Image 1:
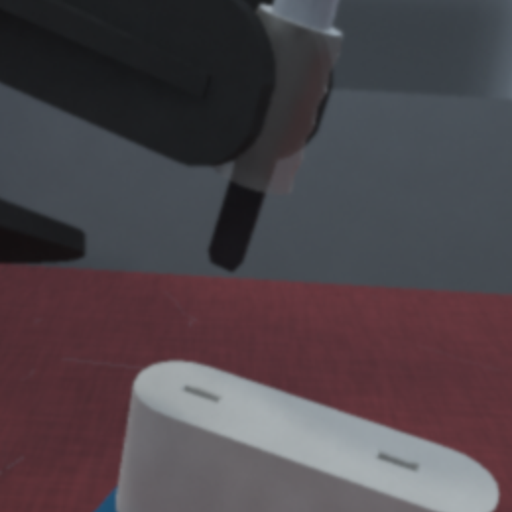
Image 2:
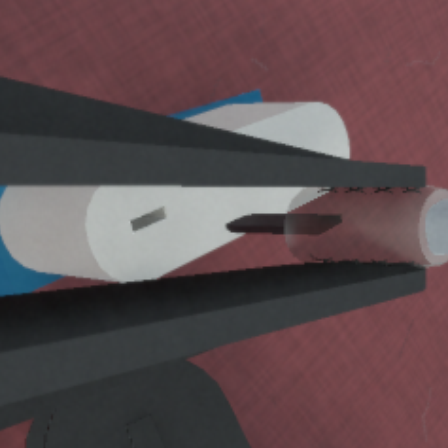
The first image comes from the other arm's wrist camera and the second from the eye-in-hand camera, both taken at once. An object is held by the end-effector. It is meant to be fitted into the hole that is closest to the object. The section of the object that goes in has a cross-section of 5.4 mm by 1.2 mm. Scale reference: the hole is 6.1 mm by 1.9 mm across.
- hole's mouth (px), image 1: (201, 392)
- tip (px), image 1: (222, 267)
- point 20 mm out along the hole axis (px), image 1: (224, 277)
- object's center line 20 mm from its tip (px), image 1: (263, 136)
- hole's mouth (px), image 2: (149, 219)
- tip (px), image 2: (234, 222)
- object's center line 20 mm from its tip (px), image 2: (345, 224)
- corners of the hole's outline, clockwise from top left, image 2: (131, 221), (164, 207), (167, 218), (134, 232)
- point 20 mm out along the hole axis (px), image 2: (235, 225)
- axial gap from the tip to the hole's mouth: 21 mm
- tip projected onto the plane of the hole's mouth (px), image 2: (142, 216)
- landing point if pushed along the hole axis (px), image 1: (198, 388)
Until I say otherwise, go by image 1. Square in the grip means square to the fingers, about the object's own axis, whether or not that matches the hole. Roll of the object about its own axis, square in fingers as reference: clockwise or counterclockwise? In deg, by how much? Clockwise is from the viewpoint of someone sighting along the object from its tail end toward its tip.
18 degrees counterclockwise
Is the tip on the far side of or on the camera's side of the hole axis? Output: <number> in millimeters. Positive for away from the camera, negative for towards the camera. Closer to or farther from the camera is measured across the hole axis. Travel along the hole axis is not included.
1
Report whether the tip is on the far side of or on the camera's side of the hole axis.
far side
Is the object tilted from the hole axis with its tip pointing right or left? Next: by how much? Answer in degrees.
6 degrees left
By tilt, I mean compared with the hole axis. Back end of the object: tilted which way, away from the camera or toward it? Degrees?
Toward the camera, 2°
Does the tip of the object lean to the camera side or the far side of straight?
It leans to the far side, by 2°.
